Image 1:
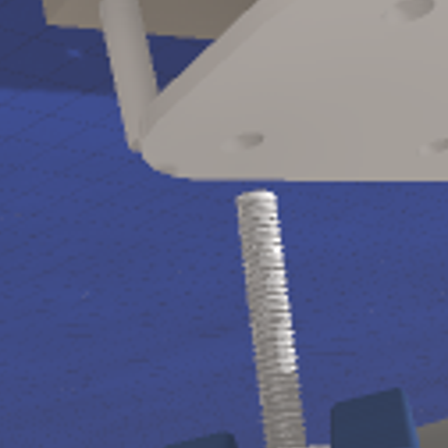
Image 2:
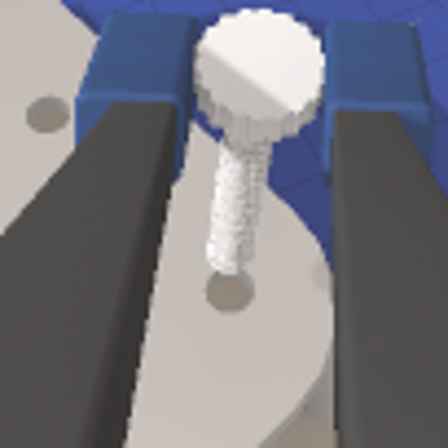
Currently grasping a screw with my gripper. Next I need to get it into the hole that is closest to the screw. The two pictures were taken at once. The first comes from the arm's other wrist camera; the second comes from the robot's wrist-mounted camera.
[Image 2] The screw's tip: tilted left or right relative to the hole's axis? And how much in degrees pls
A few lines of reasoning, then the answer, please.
Tip at [229, 254]
30 mm back along its center line: [256, 94]
If it were straight, that would be at [225, 75]
The difference has a component of 30.2 px right
At about 10.79 px/mm, that's 30.2 / 10.79 = 2.8 mm
Its tail end leans asin(2.8 / 30) = 5° that way, so its tip points left
Final answer: Left, 5 deg
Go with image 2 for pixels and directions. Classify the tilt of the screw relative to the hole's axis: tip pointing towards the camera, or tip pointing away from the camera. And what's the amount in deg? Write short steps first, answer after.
Tip at [229, 254]
30 mm back along its center line: [256, 94]
If it were straight, that would be at [225, 75]
The difference has a component of 18.2 px towards the camera
At about 8.75 px/mm, that's 18.2 / 8.75 = 2.1 mm
Its tail end leans asin(2.1 / 30) = 4° that way, so its tip points away from the camera
Final answer: Away, 4 deg
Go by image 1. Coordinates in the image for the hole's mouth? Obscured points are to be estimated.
[242, 142]
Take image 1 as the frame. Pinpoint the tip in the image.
[255, 197]
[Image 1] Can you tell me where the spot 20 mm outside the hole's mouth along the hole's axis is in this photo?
[279, 297]
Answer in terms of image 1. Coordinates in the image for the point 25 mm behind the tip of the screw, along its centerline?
[280, 400]
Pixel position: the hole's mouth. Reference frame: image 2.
[230, 290]
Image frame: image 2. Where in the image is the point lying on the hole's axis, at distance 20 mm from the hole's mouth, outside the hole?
[227, 183]
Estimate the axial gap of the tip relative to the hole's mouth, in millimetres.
7.3 mm
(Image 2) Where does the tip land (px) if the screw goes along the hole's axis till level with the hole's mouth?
[230, 290]
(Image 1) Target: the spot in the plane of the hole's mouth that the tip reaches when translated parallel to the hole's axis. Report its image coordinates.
[242, 142]
